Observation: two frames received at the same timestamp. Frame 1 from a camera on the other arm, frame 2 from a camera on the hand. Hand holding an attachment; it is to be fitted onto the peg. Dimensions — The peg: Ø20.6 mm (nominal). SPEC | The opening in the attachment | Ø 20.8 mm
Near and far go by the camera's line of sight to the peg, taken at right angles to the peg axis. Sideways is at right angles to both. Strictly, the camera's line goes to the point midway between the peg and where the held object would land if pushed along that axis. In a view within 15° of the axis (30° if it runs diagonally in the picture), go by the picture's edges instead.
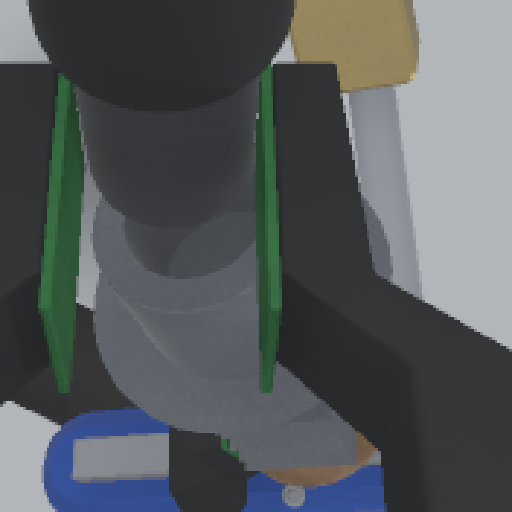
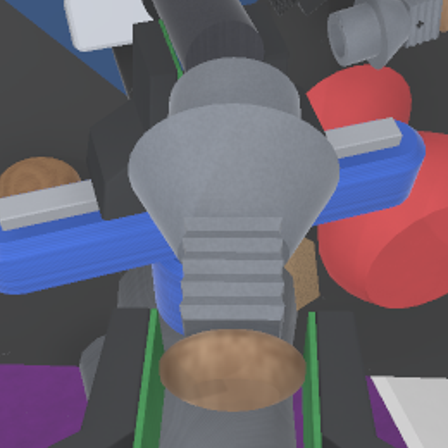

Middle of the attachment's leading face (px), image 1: [195, 210]
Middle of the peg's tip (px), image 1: [170, 151]
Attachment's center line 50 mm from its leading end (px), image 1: [286, 365]
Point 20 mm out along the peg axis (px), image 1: [173, 212]
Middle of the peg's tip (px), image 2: [225, 59]
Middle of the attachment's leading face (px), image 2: [234, 106]
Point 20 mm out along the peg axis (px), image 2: [250, 107]
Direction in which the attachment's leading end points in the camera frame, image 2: [0.00, -0.89, 0.45]
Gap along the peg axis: 17 mm
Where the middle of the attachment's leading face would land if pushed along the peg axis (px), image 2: [213, 64]
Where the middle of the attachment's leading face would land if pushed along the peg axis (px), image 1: [194, 157]

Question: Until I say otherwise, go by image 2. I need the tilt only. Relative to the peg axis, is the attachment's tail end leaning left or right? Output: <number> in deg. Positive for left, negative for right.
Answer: 20

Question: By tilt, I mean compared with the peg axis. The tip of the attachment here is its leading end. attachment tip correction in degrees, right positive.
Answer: -20

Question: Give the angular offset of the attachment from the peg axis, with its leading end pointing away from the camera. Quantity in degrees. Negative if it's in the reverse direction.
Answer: -3

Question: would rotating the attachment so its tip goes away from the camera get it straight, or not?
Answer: yes

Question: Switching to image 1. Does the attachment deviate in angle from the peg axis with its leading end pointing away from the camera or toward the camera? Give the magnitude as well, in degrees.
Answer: Away, 11°

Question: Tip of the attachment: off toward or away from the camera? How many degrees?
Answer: Away, 11°

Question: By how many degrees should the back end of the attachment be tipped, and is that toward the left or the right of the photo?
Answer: 17°, toward the left.

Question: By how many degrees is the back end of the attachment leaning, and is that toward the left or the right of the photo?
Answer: 17°, toward the right.

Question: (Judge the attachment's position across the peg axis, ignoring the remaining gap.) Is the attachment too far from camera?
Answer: No

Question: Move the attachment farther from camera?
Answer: Yes
